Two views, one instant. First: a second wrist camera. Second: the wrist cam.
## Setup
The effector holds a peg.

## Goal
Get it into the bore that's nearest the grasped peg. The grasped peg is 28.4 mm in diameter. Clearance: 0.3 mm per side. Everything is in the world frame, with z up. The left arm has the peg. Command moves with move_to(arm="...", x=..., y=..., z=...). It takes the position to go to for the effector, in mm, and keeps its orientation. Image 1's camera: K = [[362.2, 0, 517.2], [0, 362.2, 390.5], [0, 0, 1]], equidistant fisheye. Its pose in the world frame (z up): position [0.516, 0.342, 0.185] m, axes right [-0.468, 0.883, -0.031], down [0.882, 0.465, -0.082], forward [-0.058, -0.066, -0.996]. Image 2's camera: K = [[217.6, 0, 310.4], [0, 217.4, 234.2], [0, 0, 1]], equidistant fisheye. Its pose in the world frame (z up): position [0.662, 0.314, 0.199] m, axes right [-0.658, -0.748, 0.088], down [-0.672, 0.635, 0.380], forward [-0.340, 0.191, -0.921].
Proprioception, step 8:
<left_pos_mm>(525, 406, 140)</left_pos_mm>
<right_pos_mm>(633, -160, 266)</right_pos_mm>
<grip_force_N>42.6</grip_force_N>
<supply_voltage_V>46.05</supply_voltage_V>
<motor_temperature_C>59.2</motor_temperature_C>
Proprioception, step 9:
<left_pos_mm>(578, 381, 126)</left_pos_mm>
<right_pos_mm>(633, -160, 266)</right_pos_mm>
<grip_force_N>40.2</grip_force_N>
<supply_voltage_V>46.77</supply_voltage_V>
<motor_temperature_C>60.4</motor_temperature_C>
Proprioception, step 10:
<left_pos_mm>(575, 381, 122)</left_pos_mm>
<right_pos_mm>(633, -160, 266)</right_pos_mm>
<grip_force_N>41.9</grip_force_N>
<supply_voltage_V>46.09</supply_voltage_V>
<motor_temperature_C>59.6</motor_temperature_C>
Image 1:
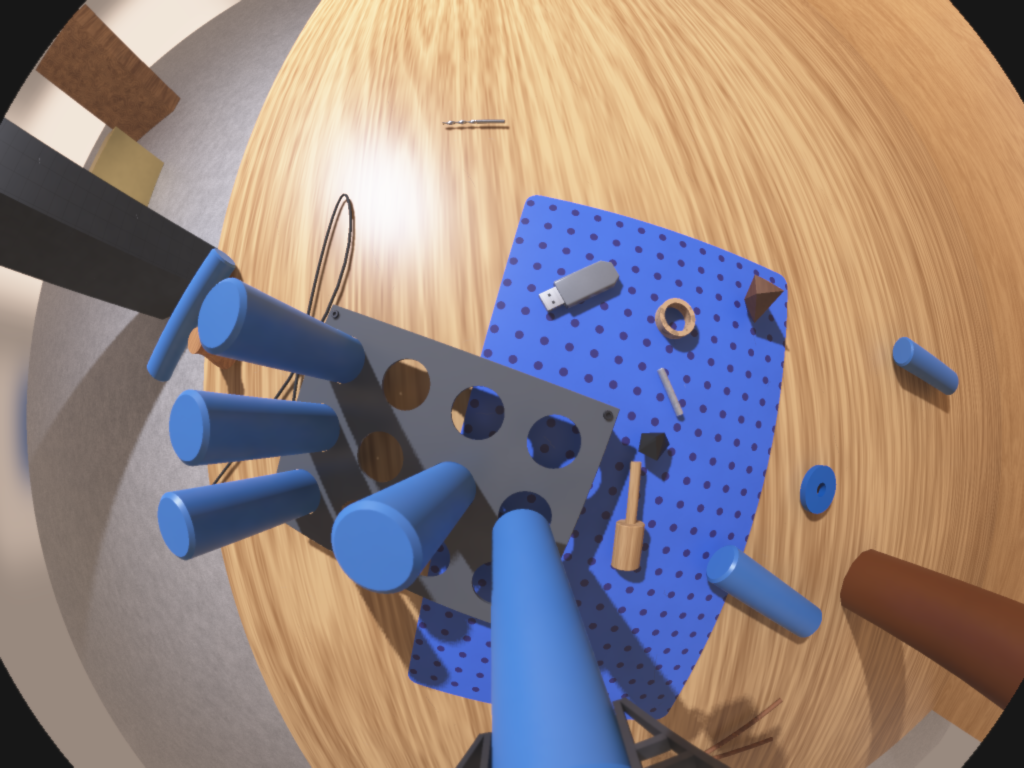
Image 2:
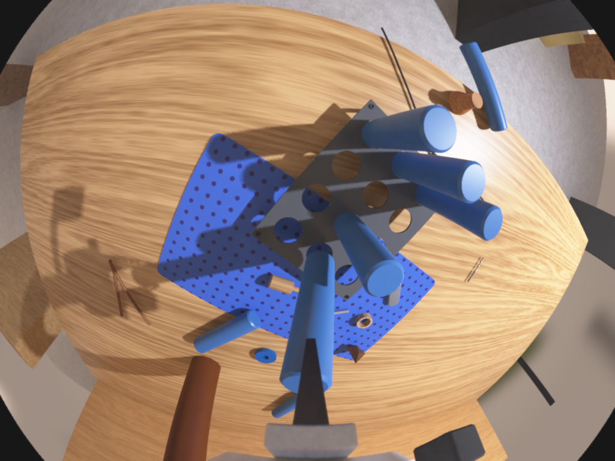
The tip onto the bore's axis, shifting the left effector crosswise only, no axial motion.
move_to(arm="left", x=572, y=381, z=122)
